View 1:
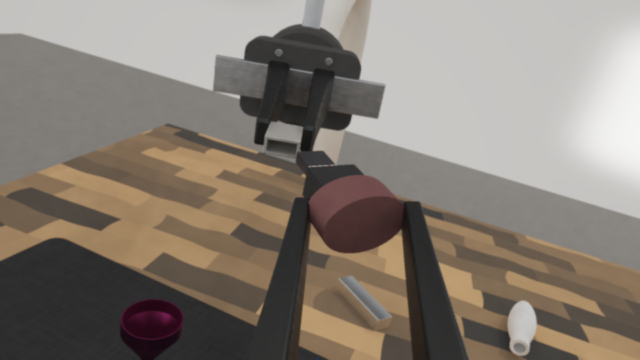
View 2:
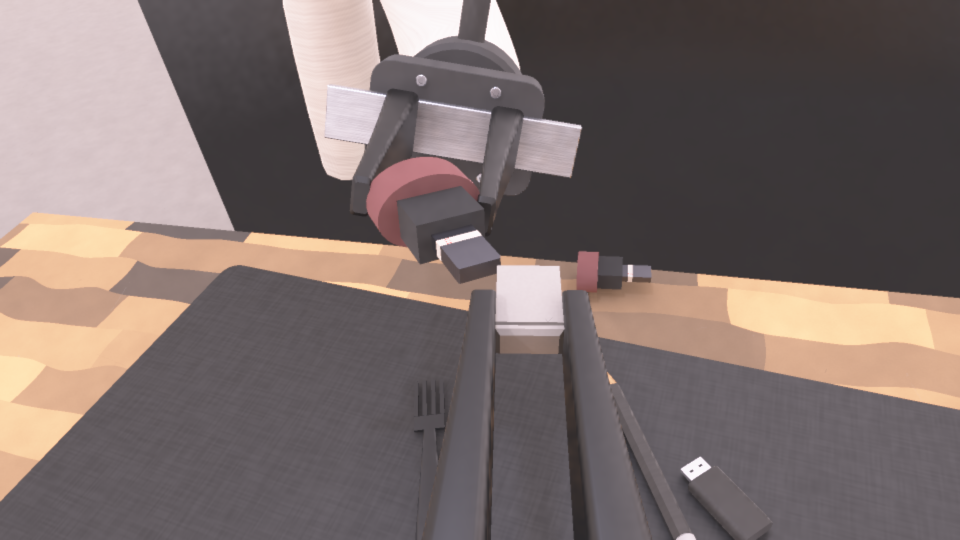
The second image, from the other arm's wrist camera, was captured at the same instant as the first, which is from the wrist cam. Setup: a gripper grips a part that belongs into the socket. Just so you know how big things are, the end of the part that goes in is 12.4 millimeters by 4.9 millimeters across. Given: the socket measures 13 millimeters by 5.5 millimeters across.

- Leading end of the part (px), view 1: (309, 155)
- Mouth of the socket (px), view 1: (281, 147)
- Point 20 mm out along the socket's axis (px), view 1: (276, 164)
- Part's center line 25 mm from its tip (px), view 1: (334, 186)
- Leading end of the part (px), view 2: (480, 270)
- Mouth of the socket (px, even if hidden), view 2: (527, 276)
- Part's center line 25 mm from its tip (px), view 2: (445, 228)
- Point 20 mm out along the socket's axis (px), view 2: (526, 230)
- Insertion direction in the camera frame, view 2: [-0.04, 0.64, -0.77]
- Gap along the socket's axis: 3.0 mm
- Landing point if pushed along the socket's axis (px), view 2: (480, 278)
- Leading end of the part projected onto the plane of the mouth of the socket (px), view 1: (309, 153)
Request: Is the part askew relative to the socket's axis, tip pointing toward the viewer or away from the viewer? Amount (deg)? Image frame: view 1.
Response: 5.7° toward
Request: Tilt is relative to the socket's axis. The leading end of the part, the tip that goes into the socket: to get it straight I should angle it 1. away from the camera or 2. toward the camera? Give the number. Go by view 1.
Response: 1
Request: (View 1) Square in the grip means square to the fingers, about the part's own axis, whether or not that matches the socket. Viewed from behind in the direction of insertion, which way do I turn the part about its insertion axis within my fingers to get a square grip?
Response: Anticlockwise
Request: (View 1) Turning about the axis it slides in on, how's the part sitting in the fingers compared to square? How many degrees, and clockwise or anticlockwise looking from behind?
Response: 11.6 degrees clockwise
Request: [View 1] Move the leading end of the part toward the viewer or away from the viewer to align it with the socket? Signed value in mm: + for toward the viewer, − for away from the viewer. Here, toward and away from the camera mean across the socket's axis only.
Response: 0.1
